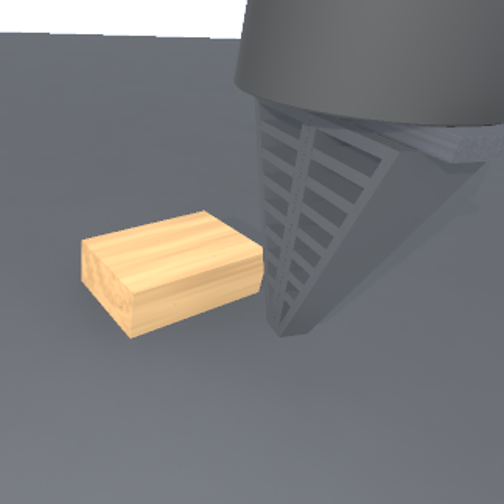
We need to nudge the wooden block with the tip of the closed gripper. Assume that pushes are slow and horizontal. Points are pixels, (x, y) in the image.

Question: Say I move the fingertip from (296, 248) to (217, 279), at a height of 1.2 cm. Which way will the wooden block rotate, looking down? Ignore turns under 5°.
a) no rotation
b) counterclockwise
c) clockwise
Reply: c
